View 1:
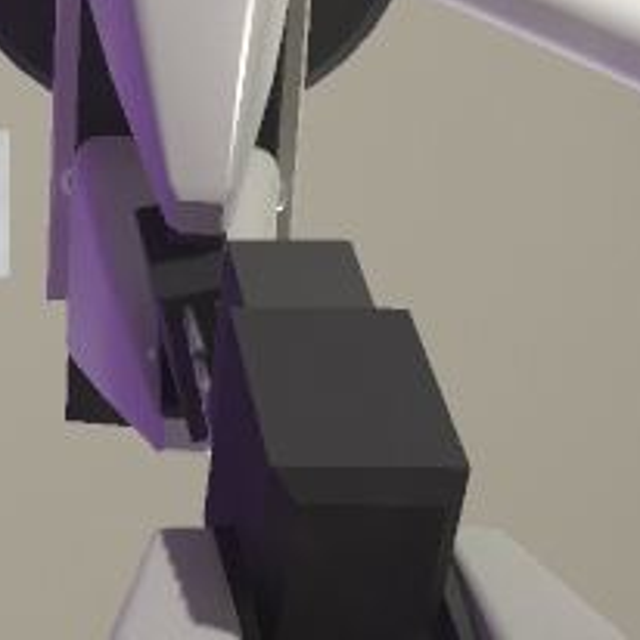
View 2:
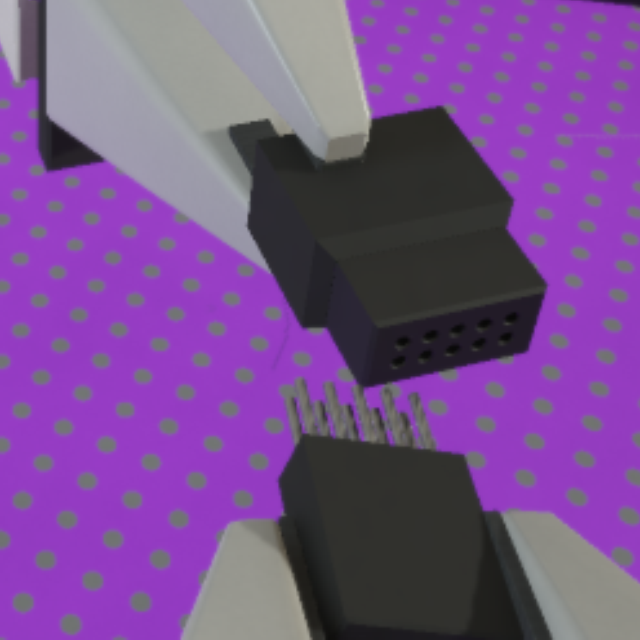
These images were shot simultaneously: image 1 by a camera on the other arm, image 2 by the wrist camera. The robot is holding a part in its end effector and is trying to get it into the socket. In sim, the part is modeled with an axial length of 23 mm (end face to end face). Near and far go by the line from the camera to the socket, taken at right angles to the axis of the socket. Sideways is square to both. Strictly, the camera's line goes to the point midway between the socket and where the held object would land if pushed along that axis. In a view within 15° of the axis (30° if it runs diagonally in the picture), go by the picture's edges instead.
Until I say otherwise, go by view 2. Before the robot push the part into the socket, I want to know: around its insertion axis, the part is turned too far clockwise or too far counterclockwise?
Too far clockwise
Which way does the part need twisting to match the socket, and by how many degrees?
Counterclockwise, 13.7°
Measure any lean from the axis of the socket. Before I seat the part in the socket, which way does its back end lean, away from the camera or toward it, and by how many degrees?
Toward the camera, by 6.2 degrees.
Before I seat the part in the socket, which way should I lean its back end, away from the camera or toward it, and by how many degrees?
Away from the camera, by 6.2 degrees.
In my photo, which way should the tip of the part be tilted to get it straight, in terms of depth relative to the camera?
Toward the camera
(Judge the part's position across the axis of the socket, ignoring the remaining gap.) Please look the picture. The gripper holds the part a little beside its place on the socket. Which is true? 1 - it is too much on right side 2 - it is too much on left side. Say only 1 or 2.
2
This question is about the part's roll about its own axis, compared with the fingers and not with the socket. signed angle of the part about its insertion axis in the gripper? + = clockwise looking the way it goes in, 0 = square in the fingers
+13.7°
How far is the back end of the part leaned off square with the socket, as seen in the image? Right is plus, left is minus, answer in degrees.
-11.1°
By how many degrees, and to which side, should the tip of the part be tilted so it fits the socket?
11.1° to the left
